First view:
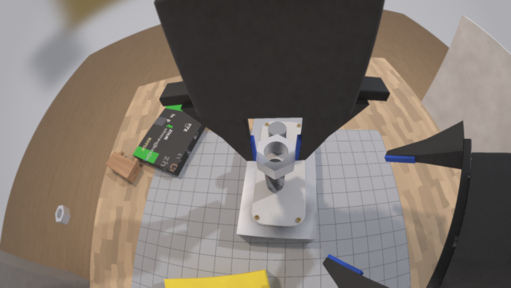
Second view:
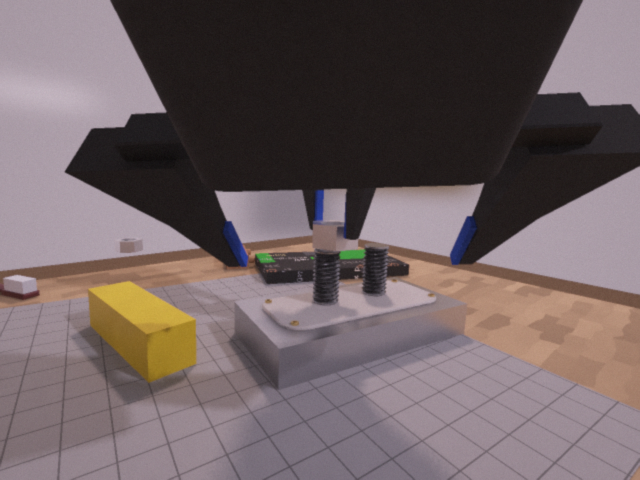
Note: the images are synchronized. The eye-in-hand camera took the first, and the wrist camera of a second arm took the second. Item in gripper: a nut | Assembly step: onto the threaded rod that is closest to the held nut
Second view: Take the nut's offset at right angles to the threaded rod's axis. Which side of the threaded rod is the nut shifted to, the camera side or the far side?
The far side, 1.5 mm.
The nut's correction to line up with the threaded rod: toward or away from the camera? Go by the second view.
Toward
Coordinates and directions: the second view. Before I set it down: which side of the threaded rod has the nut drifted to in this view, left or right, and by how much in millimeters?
Right, 3.9 millimeters
